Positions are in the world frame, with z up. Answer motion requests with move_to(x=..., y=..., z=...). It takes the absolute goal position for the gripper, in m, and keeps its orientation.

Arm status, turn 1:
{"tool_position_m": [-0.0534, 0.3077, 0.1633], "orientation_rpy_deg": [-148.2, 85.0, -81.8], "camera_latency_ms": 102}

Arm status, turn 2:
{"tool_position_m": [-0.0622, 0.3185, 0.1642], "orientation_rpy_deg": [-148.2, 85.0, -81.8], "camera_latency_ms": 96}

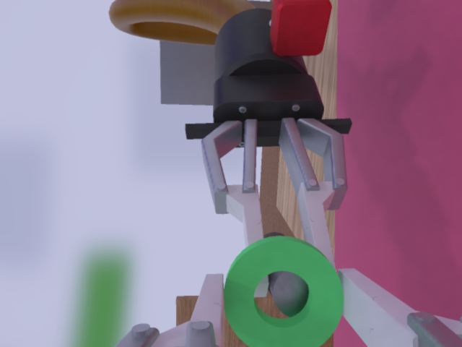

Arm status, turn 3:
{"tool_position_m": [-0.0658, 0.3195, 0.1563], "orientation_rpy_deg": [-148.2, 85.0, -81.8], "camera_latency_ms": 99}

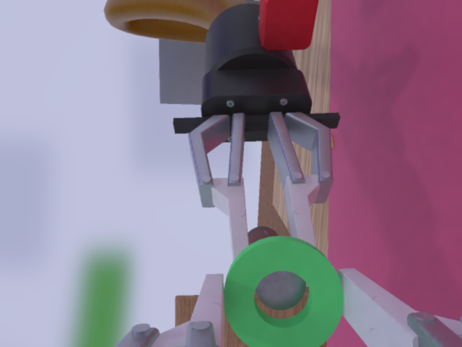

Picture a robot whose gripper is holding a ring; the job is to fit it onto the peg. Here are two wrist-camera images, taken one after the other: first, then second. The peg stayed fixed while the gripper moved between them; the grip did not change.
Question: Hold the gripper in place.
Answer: move_to(x=-0.0658, y=0.3195, z=0.1563)

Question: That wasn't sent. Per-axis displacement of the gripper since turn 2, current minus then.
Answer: [-0.0036, 0.0010, -0.0079]
